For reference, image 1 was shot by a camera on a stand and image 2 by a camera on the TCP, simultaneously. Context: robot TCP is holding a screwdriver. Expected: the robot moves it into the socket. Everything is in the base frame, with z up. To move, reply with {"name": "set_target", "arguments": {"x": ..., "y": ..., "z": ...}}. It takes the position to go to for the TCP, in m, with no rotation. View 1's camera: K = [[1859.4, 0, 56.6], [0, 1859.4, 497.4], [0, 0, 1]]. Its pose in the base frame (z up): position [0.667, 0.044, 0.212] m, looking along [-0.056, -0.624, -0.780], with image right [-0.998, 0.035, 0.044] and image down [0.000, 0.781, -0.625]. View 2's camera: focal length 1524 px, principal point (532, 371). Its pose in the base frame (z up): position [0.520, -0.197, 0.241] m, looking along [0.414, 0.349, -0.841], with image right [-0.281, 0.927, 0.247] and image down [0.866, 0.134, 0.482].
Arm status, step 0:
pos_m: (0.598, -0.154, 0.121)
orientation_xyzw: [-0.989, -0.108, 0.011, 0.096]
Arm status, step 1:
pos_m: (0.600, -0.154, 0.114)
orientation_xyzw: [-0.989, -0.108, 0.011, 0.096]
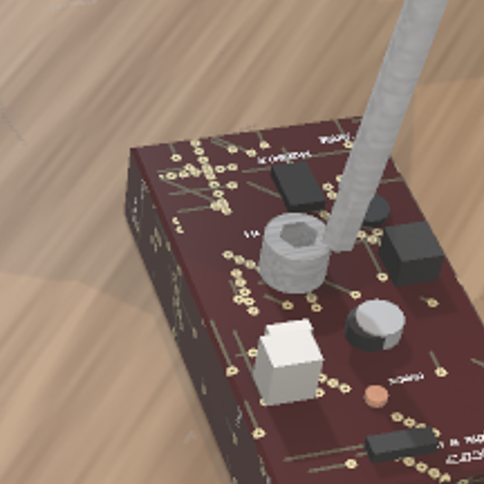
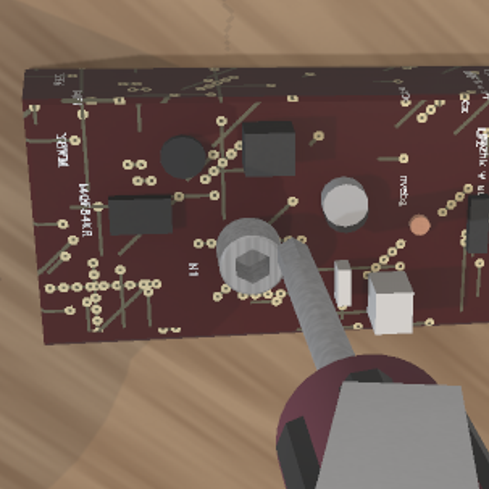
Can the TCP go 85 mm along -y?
{"name": "set_target", "arguments": {"x": 0.600, "y": -0.239, "z": 0.114}}
